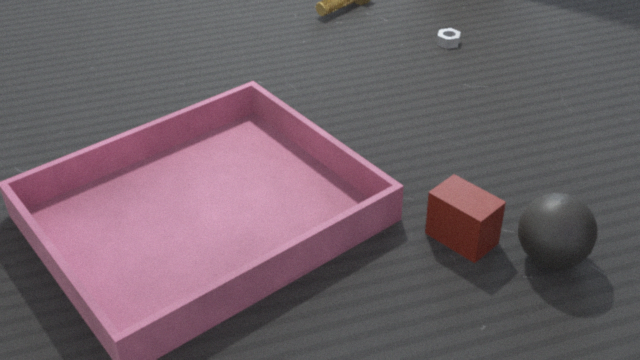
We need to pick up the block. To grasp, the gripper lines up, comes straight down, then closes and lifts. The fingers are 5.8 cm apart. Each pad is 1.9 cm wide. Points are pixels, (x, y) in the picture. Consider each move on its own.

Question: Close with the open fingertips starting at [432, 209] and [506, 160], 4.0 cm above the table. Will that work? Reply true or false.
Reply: false

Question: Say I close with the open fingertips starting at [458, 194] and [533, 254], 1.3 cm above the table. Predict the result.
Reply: A finger hits the ball on the way in.

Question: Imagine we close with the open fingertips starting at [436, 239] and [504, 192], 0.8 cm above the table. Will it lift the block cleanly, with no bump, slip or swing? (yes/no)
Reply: yes

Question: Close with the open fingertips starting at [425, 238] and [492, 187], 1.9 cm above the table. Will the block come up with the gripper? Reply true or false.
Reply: true

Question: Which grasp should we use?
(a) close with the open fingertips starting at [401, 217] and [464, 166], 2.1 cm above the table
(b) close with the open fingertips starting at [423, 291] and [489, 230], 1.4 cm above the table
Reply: (a)

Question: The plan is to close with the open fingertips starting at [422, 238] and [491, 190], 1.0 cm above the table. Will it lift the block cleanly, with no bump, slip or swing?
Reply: Yes.

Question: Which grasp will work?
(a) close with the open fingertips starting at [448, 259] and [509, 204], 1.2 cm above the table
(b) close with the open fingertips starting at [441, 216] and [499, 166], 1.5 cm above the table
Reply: (a)

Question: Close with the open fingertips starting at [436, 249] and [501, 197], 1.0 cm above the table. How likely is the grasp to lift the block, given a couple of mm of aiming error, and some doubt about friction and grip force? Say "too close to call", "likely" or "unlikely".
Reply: likely
